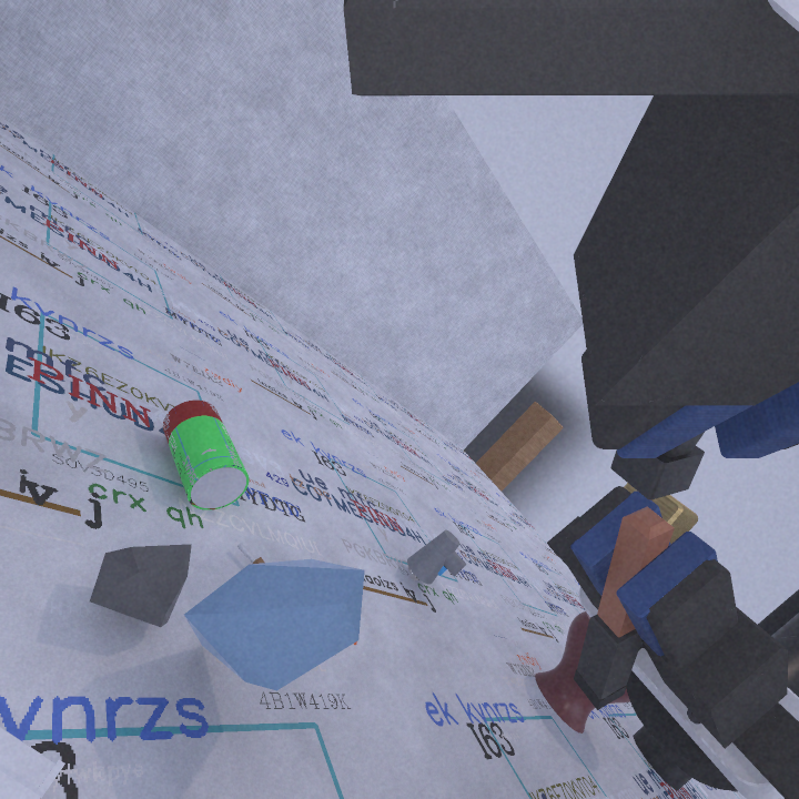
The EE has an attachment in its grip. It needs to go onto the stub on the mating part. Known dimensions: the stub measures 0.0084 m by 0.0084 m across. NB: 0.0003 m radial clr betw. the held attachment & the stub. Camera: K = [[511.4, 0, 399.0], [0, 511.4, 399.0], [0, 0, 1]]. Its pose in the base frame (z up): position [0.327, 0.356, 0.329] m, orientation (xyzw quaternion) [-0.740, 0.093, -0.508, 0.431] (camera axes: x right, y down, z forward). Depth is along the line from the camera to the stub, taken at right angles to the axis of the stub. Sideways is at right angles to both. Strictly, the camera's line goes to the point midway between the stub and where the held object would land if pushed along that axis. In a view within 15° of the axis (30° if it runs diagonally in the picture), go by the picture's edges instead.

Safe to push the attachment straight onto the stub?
No. Swing the attachment's tail end 4 degrees left and 5 degrees to the near side, pivoting on its leading end. Roll it 2 degrees counterclockwise, as seen from its tail end. Move the attachment 3 mm right and 4 mm to the far side. Then guide it straight on.

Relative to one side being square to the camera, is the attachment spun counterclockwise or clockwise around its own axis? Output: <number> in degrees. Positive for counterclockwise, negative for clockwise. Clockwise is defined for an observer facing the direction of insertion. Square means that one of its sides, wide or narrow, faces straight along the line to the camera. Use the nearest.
-33

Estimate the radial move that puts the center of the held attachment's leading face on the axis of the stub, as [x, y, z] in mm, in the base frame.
[3.0, -0.8, 3.6]

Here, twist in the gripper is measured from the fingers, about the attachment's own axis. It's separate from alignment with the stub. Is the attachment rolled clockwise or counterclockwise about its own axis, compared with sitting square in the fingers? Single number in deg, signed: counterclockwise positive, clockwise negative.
23

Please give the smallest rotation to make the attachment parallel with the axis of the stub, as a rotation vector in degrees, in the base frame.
[-2, -6, 0]

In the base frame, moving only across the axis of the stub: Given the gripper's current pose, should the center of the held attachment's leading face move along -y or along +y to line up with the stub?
-y

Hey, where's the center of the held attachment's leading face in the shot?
[648, 478]

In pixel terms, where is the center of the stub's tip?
[649, 517]

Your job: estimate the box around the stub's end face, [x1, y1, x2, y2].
[634, 508, 664, 527]

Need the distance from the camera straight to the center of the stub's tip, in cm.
14.5 cm

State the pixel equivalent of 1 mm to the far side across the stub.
2.7

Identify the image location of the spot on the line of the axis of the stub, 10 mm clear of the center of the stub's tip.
[659, 487]

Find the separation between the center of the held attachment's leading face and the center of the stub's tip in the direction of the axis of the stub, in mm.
15 mm

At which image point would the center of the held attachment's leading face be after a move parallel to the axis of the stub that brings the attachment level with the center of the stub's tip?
[635, 523]

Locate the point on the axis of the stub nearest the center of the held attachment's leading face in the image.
[663, 472]
